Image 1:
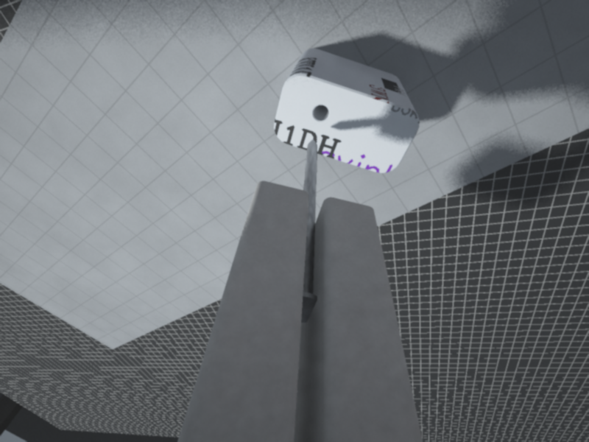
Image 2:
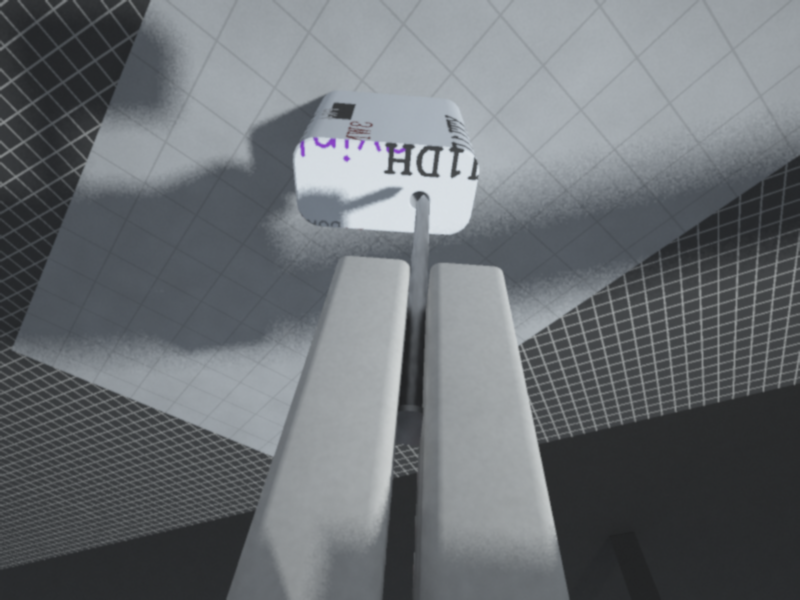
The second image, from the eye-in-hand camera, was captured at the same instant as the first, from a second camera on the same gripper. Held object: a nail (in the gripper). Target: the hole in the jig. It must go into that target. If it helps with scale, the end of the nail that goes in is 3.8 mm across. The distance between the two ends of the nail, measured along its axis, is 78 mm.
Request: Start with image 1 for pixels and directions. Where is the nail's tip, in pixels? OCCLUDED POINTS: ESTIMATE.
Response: (312, 139)
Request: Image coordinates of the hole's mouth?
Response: (320, 113)
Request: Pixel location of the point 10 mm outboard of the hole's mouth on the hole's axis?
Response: (319, 122)
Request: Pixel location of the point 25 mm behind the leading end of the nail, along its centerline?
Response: (310, 172)
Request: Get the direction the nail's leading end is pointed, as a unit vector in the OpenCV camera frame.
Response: [0.07, -0.62, 0.78]
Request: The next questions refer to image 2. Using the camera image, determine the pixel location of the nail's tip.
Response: (423, 195)
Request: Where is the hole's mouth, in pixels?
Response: (419, 200)
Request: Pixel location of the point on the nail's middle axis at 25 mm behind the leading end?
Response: (420, 241)
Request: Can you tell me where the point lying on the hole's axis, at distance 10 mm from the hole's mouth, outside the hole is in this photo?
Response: (420, 216)
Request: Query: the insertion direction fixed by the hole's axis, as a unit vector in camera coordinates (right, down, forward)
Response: [0.01, -0.63, 0.77]
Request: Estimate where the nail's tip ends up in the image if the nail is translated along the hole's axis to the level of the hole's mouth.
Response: (422, 180)
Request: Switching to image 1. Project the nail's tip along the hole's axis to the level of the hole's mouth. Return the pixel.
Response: (315, 129)
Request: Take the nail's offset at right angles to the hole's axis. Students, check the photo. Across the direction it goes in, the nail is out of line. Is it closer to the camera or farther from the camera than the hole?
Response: Farther
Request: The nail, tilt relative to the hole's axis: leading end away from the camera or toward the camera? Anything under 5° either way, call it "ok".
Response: ok
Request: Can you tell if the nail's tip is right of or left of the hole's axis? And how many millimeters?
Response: 1.1 mm left
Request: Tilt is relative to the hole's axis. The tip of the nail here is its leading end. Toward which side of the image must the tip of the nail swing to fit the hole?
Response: Right
